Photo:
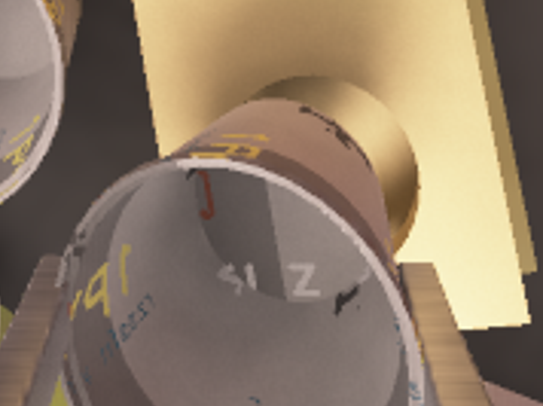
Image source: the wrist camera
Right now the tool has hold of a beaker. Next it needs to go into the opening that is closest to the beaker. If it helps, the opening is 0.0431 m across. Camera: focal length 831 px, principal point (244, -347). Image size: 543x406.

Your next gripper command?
Swing the beaker's back end 8° to the right, pivoting on its leading end. Move the beaker 6 mm to the right. Then push it straight in.
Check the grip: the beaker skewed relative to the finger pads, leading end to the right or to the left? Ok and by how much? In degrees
Right, 14°
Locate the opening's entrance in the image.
(316, 179)
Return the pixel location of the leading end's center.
(285, 200)
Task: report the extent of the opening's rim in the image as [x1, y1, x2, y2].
[216, 75, 419, 285]
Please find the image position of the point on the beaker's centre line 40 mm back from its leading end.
(229, 354)
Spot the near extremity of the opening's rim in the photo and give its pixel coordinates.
(327, 77)
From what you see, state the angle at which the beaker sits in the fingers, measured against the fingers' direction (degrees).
15°
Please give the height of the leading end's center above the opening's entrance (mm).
9 mm
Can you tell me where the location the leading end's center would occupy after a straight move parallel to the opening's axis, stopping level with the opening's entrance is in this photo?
(289, 174)
